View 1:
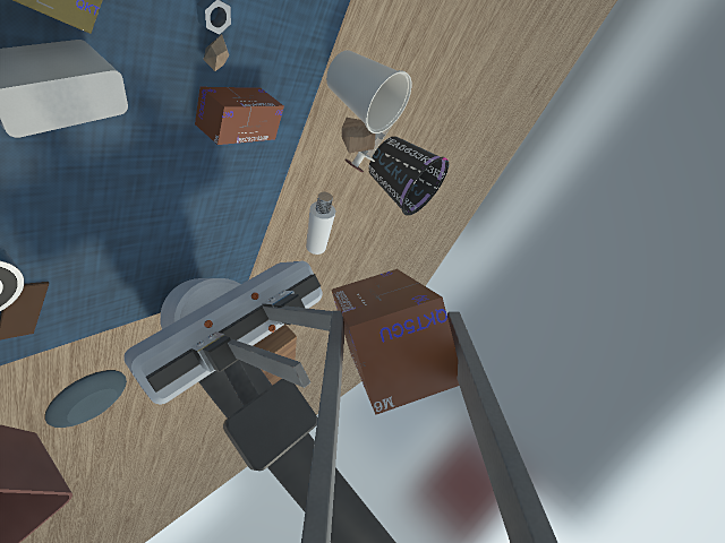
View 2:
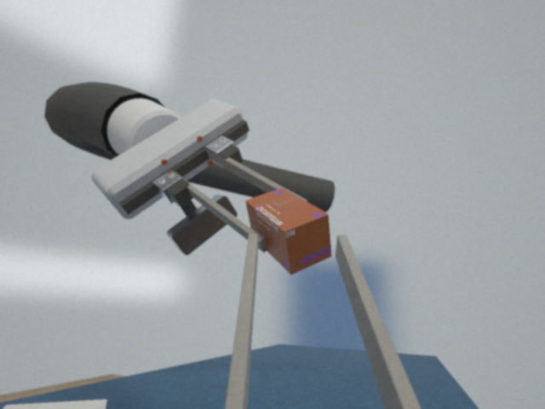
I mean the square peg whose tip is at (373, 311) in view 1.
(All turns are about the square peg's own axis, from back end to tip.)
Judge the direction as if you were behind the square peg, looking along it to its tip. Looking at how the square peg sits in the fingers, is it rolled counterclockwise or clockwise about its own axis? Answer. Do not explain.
counterclockwise
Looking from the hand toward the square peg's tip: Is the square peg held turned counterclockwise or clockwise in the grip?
counterclockwise
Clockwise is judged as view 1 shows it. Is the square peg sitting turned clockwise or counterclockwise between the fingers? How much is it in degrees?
16 deg counterclockwise
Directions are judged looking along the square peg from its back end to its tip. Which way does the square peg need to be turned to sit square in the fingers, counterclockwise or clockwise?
clockwise
